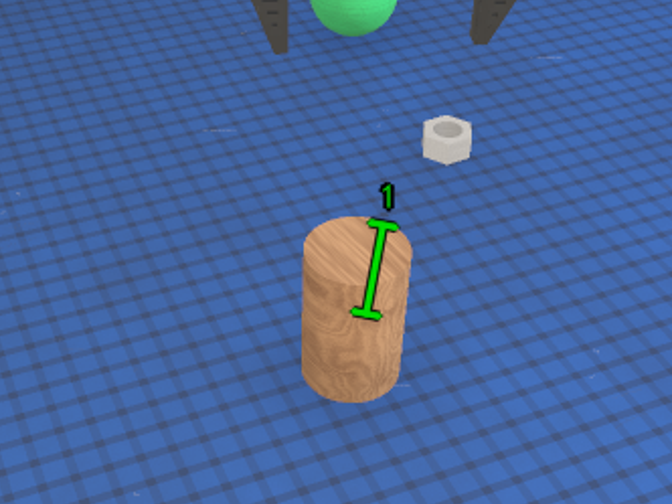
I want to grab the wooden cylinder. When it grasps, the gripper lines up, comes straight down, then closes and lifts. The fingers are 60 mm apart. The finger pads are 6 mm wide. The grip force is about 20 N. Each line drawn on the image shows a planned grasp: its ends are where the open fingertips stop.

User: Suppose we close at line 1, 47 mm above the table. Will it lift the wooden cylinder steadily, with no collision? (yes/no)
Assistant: no
